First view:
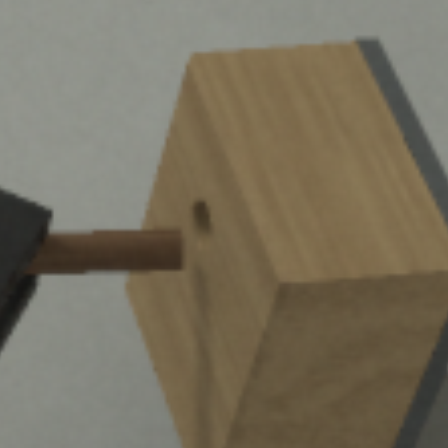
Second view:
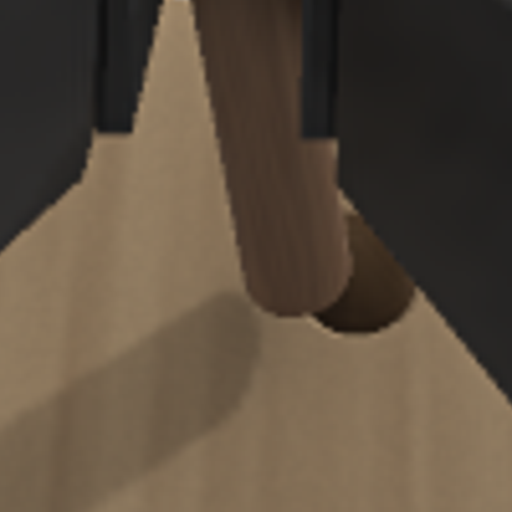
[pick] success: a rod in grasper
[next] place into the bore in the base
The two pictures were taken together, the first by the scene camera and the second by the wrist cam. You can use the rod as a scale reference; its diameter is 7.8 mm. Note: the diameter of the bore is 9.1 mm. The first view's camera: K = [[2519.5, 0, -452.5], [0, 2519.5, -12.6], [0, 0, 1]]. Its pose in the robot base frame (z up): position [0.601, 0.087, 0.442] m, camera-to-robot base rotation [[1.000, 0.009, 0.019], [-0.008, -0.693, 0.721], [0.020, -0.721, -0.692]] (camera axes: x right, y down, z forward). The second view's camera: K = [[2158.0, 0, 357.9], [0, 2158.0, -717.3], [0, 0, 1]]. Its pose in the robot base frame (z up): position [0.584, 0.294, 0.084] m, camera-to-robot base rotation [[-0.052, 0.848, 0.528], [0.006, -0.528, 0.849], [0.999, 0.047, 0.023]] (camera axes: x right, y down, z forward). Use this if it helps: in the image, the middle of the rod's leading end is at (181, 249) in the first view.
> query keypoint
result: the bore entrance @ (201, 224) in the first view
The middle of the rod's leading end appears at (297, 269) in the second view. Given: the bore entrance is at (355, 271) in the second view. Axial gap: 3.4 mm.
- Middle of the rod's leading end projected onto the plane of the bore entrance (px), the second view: (295, 293)

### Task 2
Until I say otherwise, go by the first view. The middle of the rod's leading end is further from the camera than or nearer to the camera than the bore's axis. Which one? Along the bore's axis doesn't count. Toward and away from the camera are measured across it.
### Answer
Further

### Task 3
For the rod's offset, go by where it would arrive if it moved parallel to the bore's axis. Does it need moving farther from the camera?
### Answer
No.
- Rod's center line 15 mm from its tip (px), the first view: (99, 251)

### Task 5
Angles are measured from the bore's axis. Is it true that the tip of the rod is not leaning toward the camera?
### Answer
No

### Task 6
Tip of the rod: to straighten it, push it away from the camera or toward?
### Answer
Away
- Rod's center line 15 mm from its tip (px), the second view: (271, 122)
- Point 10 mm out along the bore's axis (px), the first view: (149, 229)

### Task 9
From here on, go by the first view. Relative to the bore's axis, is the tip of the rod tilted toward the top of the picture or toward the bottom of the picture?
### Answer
Down
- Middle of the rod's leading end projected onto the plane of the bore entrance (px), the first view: (199, 247)

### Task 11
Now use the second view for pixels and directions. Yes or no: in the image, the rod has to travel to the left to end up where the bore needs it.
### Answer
No

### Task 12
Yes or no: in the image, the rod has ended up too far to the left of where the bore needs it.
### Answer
Yes

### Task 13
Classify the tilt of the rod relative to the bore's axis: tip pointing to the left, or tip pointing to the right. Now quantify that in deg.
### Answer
10 degrees right

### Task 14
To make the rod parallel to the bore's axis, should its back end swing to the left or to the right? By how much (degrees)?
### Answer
10 degrees right
